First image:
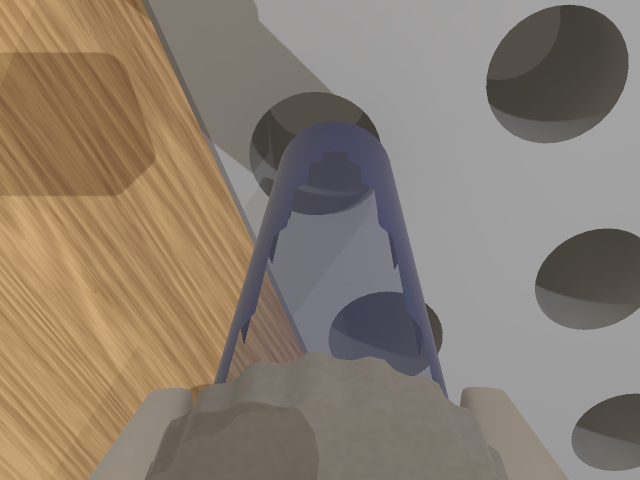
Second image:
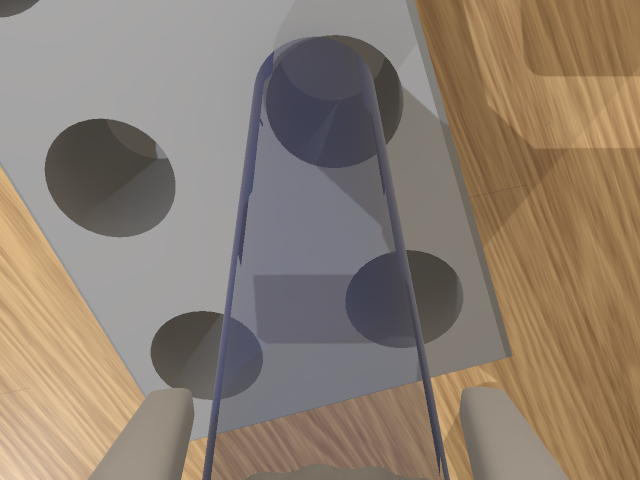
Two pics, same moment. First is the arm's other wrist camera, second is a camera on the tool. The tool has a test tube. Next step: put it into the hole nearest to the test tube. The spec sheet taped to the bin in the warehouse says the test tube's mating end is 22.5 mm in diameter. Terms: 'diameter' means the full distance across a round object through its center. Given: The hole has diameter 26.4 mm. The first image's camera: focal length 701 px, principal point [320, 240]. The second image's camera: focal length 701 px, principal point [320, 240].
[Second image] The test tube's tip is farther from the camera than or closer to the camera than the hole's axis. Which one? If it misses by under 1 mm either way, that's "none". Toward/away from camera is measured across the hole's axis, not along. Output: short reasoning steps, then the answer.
The second image: leading end at [314, 93], hole at [334, 104]
The first image: leading end at [334, 176], hole at [315, 156]
Let g be the gap along the axis, d the offset away from the second image's camera, and s the offset to the right in the second image
s ≈ -3.8 mm
In the second image it looks -2.3 mm out along the axis: 0.32 g + 0.95 d + 0.04 s = -2.3
In the first image it looks 3.8 mm out along the axis: 0.38 g - 0.92 d + 0.03 s = 3.8
Solving: g = 2.7 mm, d = -3.2 mm
Answer: Closer
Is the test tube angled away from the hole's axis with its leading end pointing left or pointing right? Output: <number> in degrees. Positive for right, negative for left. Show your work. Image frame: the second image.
Leading end at [314, 93]
50 mm back along its center line: [319, 260]
If it were straight, that would be at [309, 216]
The difference has a component of 8.6 px right
At about 7.87 px/mm, that's 8.6 / 7.87 = 1.1 mm
Its back end leans asin(1.1 / 50) = 1° that way, so its leading end points left
Answer: -1
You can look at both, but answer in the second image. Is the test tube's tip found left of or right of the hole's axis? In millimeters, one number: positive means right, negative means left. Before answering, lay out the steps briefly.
Leading end at [314, 93], hole at [334, 104]
Gap along the axis ≈ 2.6 mm
Pushed straight in, it lands at [314, 89]
Its miss has a component of 20.1 px left
Scale that way ≈ 5.23 px/mm
Offset = 20.1 / 5.23 = 3.8 mm
Answer: -3.8
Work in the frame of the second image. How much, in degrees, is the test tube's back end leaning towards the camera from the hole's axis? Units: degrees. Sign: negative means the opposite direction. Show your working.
Leading end at [314, 93]
50 mm back along its center line: [319, 260]
If it were straight, that would be at [309, 216]
The difference has a component of 45.3 px farther from the camera
At about 6.87 px/mm, that's 45.3 / 6.87 = 6.6 mm
Its back end leans asin(6.6 / 50) = 8° that way, so its leading end points closer to the camera
Answer: -8
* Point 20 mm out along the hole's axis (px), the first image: [314, 200]
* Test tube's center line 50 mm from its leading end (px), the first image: [332, 284]
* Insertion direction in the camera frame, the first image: [0.00, -0.49, 0.87]
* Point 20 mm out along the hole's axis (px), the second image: [336, 143]
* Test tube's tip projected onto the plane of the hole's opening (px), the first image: [334, 170]
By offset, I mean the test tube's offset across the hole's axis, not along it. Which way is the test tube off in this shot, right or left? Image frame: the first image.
It's off to the right.
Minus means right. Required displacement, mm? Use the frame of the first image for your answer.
3.8 mm
